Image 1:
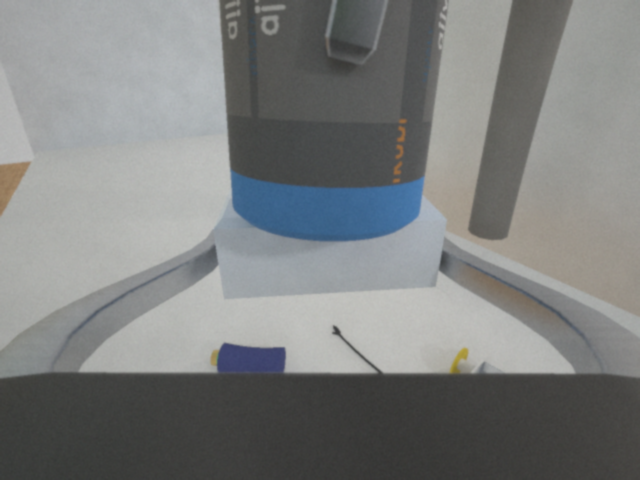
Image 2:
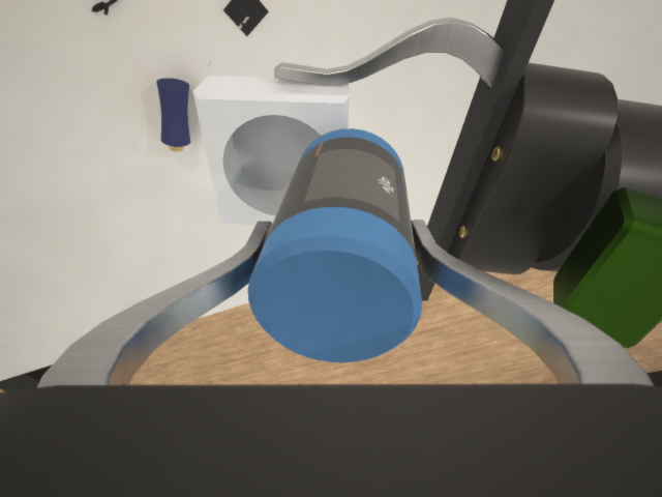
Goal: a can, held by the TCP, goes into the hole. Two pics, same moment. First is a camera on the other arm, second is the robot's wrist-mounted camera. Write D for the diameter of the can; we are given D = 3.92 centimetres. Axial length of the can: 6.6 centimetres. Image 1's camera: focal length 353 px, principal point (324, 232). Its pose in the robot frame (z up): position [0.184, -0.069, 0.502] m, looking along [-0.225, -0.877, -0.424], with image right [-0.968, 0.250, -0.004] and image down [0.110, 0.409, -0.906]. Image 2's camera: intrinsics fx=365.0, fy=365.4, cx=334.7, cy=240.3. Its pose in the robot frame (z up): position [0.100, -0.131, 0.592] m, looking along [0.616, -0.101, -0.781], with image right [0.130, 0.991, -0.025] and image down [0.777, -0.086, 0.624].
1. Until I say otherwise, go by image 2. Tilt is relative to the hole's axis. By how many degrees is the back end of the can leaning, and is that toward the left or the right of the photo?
5°, toward the left.

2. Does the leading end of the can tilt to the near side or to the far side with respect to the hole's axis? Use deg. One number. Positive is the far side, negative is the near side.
2

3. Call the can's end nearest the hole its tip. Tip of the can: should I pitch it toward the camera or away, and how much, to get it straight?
Toward, 2°

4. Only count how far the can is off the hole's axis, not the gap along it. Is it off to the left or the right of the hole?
right

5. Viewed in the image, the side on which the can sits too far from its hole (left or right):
Right

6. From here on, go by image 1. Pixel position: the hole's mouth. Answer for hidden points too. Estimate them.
(322, 183)

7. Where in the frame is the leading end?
(326, 210)

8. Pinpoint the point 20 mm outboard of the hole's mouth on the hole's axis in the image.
(322, 109)

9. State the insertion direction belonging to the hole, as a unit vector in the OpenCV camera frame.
[0.00, 0.90, 0.44]

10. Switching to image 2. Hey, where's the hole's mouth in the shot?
(279, 170)

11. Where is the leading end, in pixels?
(350, 179)

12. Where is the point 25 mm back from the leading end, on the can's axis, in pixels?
(345, 215)

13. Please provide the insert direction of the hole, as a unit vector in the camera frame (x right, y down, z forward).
[0.01, -0.62, 0.78]

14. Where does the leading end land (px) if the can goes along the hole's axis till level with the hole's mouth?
(349, 176)

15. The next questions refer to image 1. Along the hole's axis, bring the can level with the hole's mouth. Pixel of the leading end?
(326, 220)

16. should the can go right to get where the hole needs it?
no
